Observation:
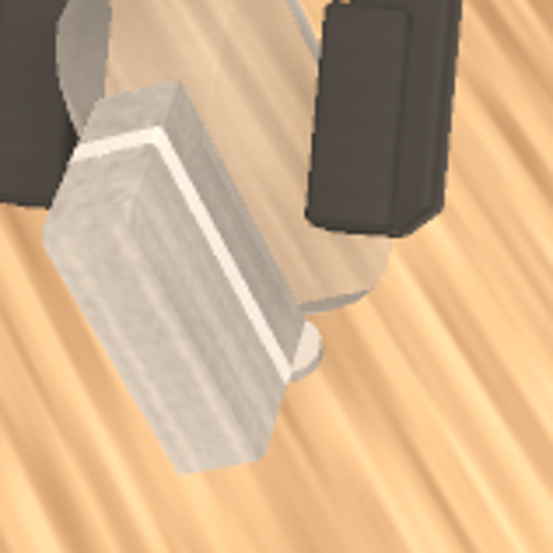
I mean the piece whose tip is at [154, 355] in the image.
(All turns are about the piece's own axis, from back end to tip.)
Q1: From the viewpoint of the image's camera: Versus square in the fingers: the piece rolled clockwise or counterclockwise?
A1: counterclockwise
